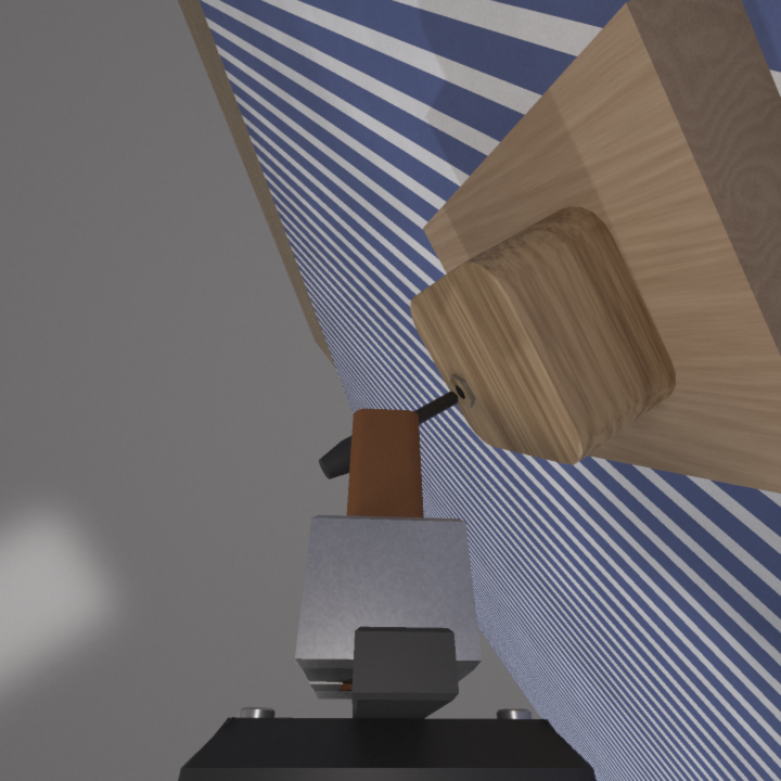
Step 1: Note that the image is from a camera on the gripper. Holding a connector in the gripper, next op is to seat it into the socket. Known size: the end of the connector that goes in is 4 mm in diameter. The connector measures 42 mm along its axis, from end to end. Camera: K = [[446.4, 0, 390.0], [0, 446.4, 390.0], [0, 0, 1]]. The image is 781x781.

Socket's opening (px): (460, 392)
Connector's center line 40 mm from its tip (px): (330, 466)
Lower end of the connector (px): (454, 396)
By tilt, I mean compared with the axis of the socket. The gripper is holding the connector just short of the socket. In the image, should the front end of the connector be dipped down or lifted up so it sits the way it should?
up
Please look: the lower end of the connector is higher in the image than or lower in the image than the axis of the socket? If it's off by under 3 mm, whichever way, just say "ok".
ok
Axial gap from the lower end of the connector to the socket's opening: 1.8 mm
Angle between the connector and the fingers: 54°
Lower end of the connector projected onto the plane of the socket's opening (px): (460, 393)
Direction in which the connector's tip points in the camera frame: [0.81, -0.41, 0.41]
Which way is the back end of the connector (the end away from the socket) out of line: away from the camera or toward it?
Toward it
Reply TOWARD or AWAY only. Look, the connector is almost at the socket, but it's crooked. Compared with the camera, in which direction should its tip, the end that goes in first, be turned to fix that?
TOWARD
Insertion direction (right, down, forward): [0.84, -0.50, 0.22]
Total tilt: 12°
